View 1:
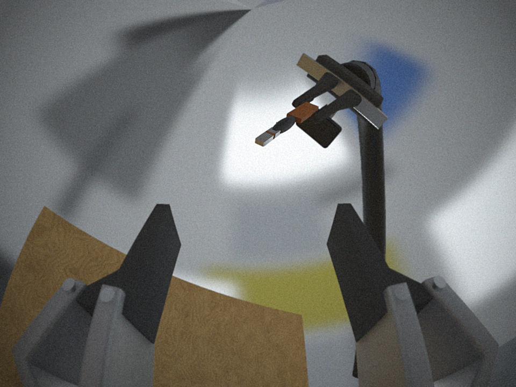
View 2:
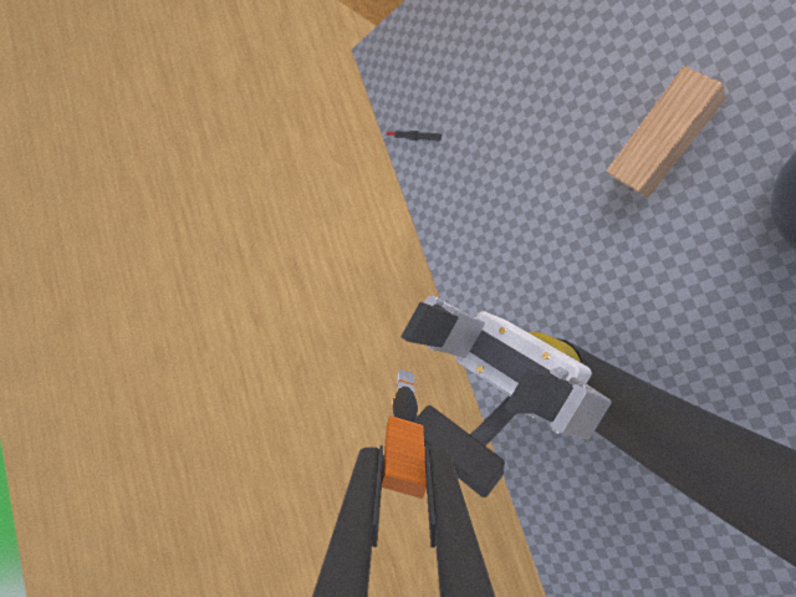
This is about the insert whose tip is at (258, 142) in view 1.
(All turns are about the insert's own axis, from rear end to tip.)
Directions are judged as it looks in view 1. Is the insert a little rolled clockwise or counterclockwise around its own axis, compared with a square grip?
Counterclockwise

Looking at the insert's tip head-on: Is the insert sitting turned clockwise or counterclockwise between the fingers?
Counterclockwise

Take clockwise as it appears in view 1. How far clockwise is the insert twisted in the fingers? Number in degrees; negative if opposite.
-17

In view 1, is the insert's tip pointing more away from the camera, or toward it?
Toward
